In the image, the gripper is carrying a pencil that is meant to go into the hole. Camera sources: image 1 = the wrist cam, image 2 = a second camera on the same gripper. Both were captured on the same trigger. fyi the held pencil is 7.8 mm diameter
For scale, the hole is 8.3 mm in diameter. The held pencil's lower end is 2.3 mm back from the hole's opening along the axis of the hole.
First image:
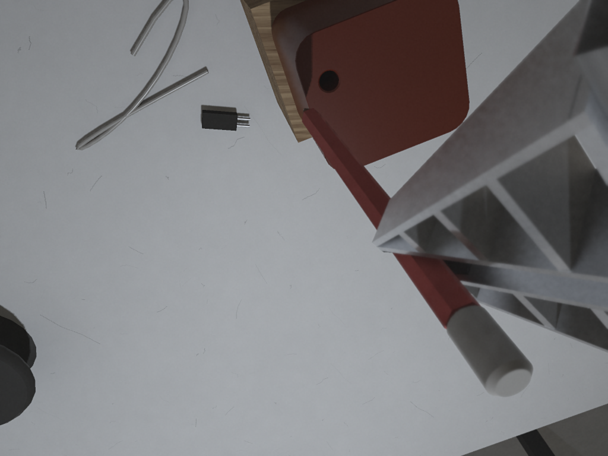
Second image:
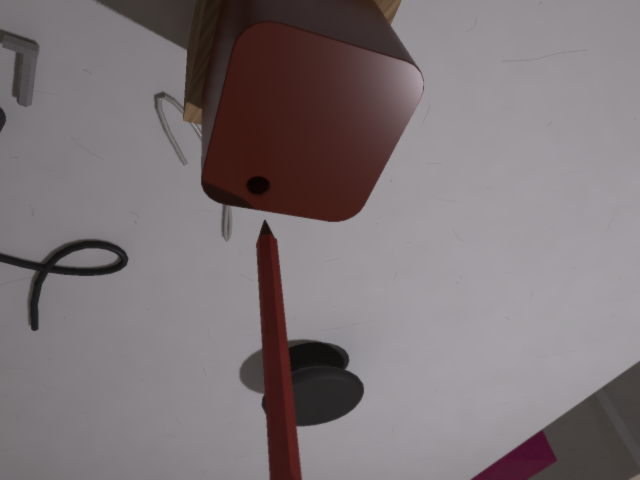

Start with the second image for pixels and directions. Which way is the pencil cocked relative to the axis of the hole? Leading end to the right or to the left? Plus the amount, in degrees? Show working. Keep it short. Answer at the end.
Leading end at (264, 220)
50 mm back along its center line: (273, 326)
If it were straight, that would be at (278, 328)
The difference has a component of 4.5 px to the left
At about 3.28 px/mm, that's 4.5 / 3.28 = 1.4 mm
Its rear end leans asin(1.4 / 50) = 2° that way, so its leading end points to the right
So: 2° right
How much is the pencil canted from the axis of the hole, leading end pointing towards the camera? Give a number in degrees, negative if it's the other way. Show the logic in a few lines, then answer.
Leading end at (264, 220)
50 mm back along its center line: (273, 326)
If it were straight, that would be at (278, 328)
The difference has a component of 2.9 px nearer to the camera
At about 1.91 px/mm, that's 2.9 / 1.91 = 1.5 mm
Its rear end leans asin(1.5 / 50) = 2° that way, so its leading end points further from the camera
So: -2
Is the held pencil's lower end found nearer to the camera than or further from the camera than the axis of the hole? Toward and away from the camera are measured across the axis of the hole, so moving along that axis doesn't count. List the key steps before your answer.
The second image: leading end at (264, 220), hole at (257, 186)
The first image: leading end at (304, 109), hole at (329, 81)
Let g be the gap along the axis, d the offset away from the second image's camera, and s the offset to the right in the second image
s ≈ 1.1 mm
In the second image it looks 12.9 mm out along the axis: 0.62 g + 0.78 d = 12.9
In the first image it looks -14.7 mm across the axis (right is positive): -1.0 d - 0.08 s = -14.7
Solving: g = 2.4 mm, d = 14.6 mm
So: Further
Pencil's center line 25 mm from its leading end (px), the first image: (319, 128)
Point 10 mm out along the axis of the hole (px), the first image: (336, 88)
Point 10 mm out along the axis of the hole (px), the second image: (259, 204)
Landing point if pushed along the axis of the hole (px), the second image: (264, 216)
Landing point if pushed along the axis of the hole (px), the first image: (303, 107)
